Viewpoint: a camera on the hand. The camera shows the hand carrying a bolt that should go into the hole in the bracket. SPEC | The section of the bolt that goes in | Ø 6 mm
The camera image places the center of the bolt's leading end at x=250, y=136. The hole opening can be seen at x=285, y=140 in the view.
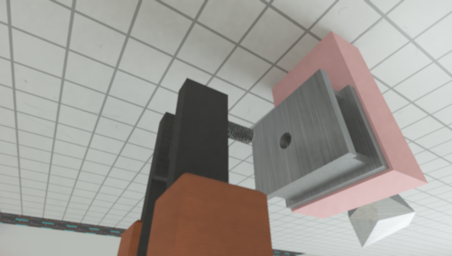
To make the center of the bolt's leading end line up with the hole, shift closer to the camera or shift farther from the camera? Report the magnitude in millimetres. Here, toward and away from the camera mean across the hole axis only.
3.6 mm closer

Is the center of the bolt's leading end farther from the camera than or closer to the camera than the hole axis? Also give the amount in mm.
3.6 mm farther

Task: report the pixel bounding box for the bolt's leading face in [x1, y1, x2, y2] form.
[245, 129, 254, 144]

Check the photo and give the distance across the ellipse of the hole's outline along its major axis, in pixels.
17

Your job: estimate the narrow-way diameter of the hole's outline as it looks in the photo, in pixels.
11

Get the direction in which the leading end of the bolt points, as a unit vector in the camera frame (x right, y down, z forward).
[0.86, 0.30, 0.41]

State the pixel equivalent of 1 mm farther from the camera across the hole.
1.7

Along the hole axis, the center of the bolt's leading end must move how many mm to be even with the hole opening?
12.6 mm

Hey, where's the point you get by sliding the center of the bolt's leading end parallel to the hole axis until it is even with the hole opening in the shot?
x=277, y=146
